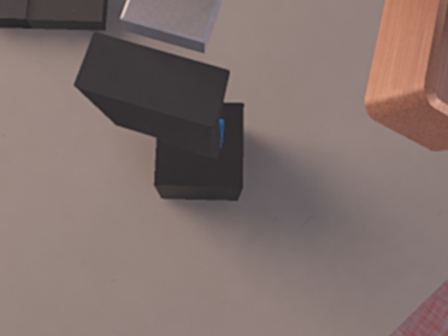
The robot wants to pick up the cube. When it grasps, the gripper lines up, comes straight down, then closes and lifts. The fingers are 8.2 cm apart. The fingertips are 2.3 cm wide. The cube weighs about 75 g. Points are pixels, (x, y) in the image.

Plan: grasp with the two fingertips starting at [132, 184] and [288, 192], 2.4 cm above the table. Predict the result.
It's held firmly, and lifts cleanly.
